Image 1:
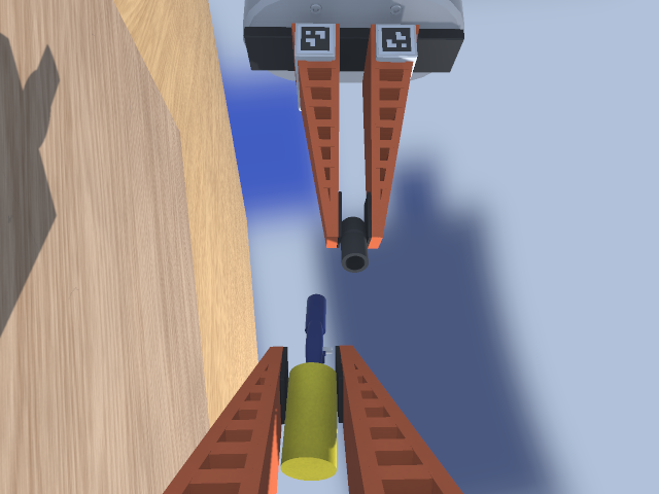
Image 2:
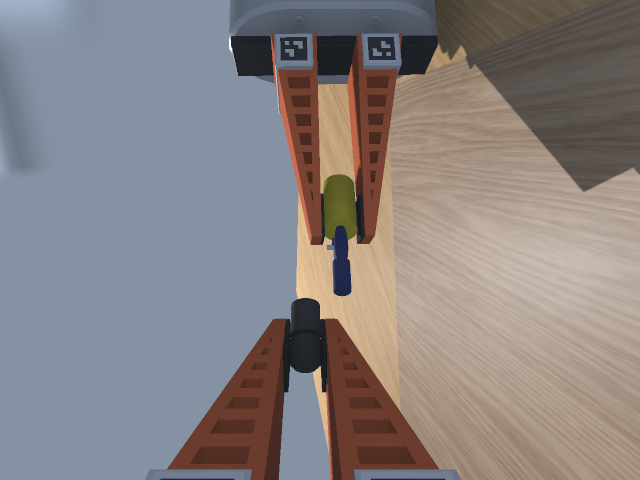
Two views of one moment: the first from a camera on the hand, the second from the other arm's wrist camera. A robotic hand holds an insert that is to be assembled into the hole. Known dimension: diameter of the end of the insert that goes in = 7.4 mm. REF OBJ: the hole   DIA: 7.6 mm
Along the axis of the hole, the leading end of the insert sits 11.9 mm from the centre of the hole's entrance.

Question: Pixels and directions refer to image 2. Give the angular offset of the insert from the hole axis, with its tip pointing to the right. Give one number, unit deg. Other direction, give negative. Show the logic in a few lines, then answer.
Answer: Tip at (342, 291)
50 mm back along its center line: (339, 202)
If it were straight, that would be at (336, 202)
The difference has a component of 2.2 px to the right
At about 2.12 px/mm, that's 2.2 / 2.12 = 1.0 mm
Its rear end leans asin(1.0 / 50) = 1° that way, so its tip points to the left
Answer: -1
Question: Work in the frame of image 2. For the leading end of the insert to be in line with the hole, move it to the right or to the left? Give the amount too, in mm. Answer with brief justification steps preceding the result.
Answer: Tip at (342, 291), hole at (305, 305)
Gap along the axis ≈ 11.9 mm
Pushed straight in, it lands at (344, 317)
Its miss has a component of 38.0 px to the right
Scale that way ≈ 2.69 px/mm
Offset = 38.0 / 2.69 = 14.1 mm
Answer: left, 14.1 mm
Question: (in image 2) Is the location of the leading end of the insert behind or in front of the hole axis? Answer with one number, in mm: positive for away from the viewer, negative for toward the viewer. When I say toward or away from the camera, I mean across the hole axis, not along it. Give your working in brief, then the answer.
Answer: Image 2: tip at (342, 291), hole at (305, 305)
Image 1: tip at (316, 300), hole at (355, 263)
Let g be the gap along the axis, d the offset away from image 2's camera, and s the offset to the right in image 2
s ≈ 14.1 mm
In image 2 it looks 5.7 mm out along the axis: 0.85 g - 0.53 d + 0.03 s = 5.7
In image 1 it looks 13.1 mm out along the axis: 0.7 g + 0.71 d - 0.11 s = 13.1
Solving: g = 11.8 mm, d = 9.0 mm
Answer: 9.0
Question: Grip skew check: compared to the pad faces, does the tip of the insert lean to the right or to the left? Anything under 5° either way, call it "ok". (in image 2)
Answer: ok
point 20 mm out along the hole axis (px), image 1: (357, 302)
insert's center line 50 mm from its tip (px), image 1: (310, 428)
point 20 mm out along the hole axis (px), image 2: (305, 262)
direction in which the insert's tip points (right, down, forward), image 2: [-0.02, 0.76, -0.65]
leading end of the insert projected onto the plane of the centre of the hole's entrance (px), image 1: (317, 277)
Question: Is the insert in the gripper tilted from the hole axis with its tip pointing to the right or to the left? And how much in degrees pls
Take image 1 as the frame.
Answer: right, 1°
